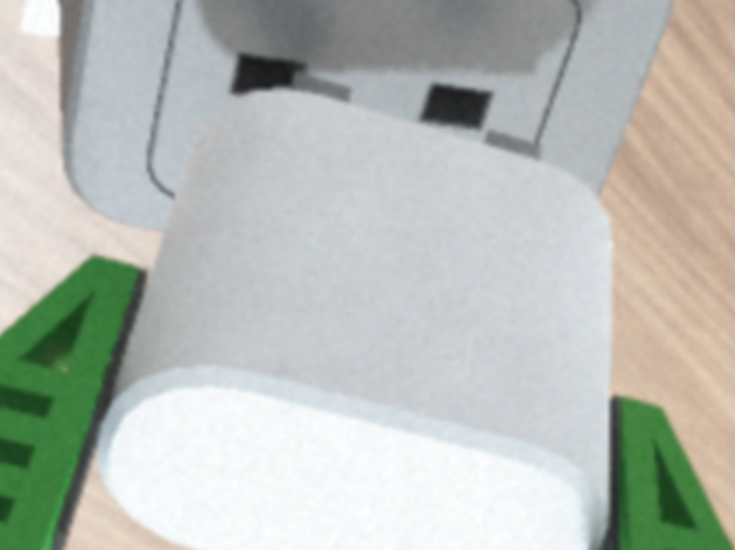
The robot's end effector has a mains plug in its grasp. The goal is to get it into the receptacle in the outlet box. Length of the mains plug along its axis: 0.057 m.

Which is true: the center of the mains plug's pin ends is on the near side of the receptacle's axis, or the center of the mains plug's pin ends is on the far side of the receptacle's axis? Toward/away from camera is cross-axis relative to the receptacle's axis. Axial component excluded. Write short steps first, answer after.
Leading end at (416, 119), receptacle at (364, 93)
Gap along the axis ≈ 5.7 mm
Pushed straight in, it lands at (408, 92)
Its miss has a component of 11.0 px to the far side
Scale that way ≈ 7.44 px/mm
Offset = 11.0 / 7.44 = 1.5 mm
=> far side
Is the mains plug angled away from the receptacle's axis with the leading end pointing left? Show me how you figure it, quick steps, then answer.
Leading end at (416, 119)
50 mm back along its center line: (364, 447)
If it were straight, that would be at (512, 427)
The difference has a component of 147.7 px left
At about 11.14 px/mm, that's 147.7 / 11.14 = 13.3 mm
Its tail end leans asin(13.3 / 50) = 15° that way, so its leading end points right
=> no
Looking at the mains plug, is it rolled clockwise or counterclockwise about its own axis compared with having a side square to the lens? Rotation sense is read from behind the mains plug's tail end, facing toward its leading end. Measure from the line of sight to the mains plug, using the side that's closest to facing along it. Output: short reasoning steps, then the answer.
Across its leading end, its midline runs from (292, 82) to (536, 155)
Square to the camera, that would run from (289, 97) to (540, 141)
So it's rolled about 8° clockwise
=> clockwise
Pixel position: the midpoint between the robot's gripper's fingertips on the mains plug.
(380, 354)
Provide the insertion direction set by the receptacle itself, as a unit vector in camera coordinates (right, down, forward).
[-0.24, -0.66, 0.71]
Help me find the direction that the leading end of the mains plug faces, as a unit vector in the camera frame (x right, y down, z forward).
[0.02, -0.70, 0.72]
